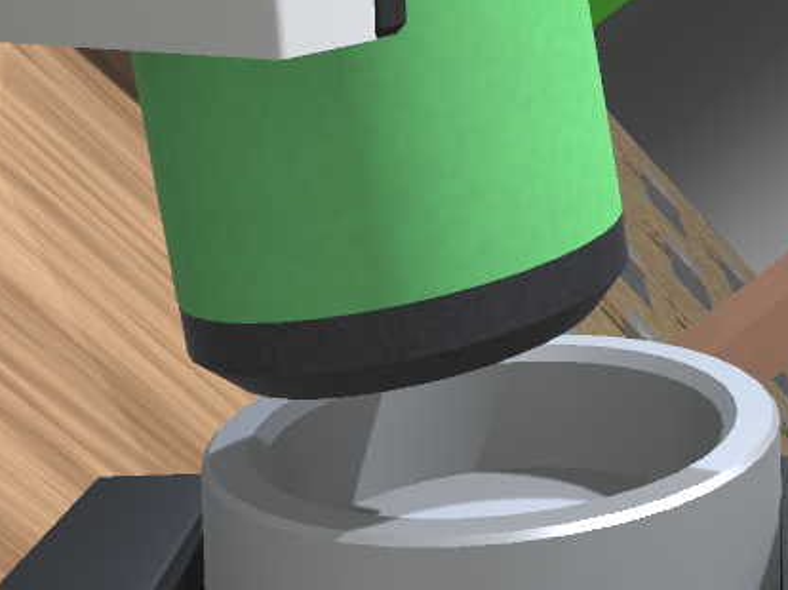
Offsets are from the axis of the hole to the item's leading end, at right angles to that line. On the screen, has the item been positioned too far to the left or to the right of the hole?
It has been positioned too far to the left.

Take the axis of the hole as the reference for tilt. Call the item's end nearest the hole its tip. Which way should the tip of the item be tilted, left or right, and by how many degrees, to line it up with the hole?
Left, 8 degrees

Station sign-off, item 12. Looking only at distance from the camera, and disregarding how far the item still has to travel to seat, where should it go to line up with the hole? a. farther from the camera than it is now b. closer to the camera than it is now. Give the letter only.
a

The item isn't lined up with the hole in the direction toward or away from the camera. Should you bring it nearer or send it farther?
Farther
